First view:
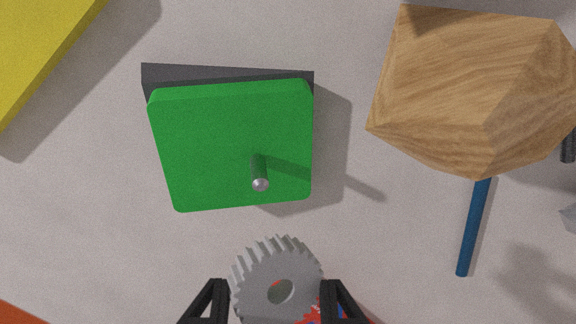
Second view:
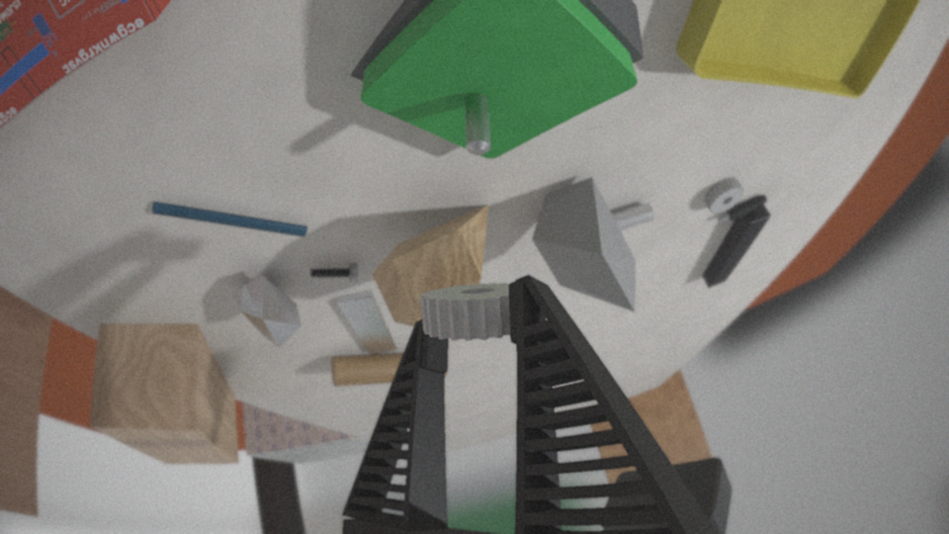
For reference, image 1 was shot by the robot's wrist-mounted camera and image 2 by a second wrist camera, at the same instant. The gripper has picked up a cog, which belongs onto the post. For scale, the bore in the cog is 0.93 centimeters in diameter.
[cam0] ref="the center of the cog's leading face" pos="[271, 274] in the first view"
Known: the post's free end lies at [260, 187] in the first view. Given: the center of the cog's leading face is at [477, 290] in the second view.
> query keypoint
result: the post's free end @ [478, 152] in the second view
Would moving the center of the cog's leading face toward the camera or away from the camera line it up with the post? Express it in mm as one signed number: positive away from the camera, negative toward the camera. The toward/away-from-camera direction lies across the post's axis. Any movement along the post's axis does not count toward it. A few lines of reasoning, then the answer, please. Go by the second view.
The second view: leading end at [477, 290], post at [478, 152]
The first view: leading end at [271, 274], post at [260, 187]
Let g be the gap along the axis, d the offset away from the second view's camera, and s the offset to the right in the second view
s ≈ -1.4 mm
In the second view it looks 36.6 mm out along the axis: 0.85 g + 0.53 d = 36.6
In the first view it looks 30.0 mm out along the axis: 0.64 g - 0.51 d - 0.57 s = 30.0
Solving: g = 44.2 mm, d = -1.8 mm
Answer: +1.8

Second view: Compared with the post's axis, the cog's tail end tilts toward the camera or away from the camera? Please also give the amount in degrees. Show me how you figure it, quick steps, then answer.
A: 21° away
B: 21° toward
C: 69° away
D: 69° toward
If it were straight, the cog would be seen about 77° from end-on
It's seen about 98° from end-on
Its tail end leans 98 - 77 = 21° away from the camera, so its leading end points toward the camera
Answer: A

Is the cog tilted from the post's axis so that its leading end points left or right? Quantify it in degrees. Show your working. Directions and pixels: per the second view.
Leading end at [477, 290]
10 mm back along its center line: [480, 326]
If it were straight, that would be at [479, 327]
The difference has a component of 1.4 px right
At about 3.73 px/mm, that's 1.4 / 3.73 = 0.4 mm
Its tail end leans asin(0.4 / 10) = 2° that way, so its leading end points left
Answer: 2° left

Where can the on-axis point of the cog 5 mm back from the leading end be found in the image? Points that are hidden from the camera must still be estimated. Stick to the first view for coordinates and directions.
[276, 283]

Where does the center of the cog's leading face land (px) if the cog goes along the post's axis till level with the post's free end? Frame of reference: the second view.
[473, 149]

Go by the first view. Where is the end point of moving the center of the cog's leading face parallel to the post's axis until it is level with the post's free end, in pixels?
[260, 191]
